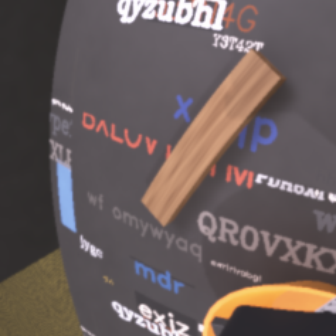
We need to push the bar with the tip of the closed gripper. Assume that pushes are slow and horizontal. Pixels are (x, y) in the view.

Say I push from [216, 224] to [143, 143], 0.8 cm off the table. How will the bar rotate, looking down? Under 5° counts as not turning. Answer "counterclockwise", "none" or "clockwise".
clockwise
